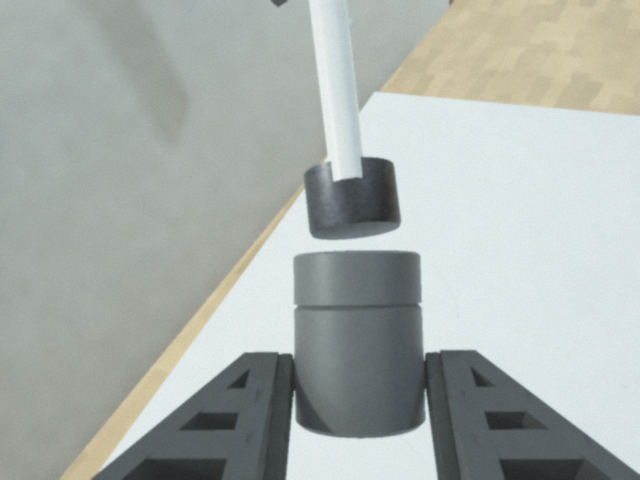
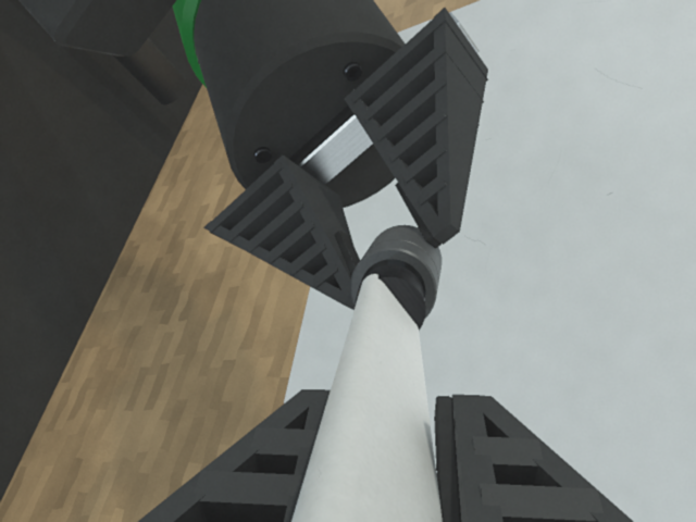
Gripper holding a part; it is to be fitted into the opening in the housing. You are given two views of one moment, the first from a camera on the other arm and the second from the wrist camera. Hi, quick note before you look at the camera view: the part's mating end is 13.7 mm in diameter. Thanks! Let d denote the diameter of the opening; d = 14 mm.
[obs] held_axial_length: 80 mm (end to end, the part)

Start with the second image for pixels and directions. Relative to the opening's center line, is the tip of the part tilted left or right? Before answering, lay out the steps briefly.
Tip at (390, 295)
50 mm back along its center line: (383, 425)
If it were straight, that would be at (338, 425)
The difference has a component of 41.7 px right
At about 8.09 px/mm, that's 41.7 / 8.09 = 5.2 mm
Its tail end leans asin(5.2 / 50) = 6° that way, so its tip points left
Answer: Left
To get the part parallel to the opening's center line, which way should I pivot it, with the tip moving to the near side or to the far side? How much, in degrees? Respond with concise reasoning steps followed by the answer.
Tip at (390, 295)
50 mm back along its center line: (383, 425)
If it were straight, that would be at (338, 425)
The difference has a component of 16.5 px to the near side
At about 6.94 px/mm, that's 16.5 / 6.94 = 2.4 mm
Its tail end leans asin(2.4 / 50) = 3° that way, so its tip points to the far side
Answer: 3° to the near side
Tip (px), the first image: (355, 231)
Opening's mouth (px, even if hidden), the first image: (356, 254)
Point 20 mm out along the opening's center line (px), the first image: (353, 121)
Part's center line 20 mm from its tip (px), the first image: (340, 103)
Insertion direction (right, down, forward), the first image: [0.02, 1.00, -0.08]
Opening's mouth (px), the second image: (392, 290)
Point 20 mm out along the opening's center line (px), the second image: (378, 326)
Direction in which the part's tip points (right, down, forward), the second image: [0.08, -0.27, 0.96]
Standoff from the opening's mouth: 3.4 mm
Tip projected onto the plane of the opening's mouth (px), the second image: (392, 290)
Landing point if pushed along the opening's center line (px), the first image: (356, 254)
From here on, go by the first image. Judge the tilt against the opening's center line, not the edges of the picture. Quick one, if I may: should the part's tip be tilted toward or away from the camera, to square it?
Away
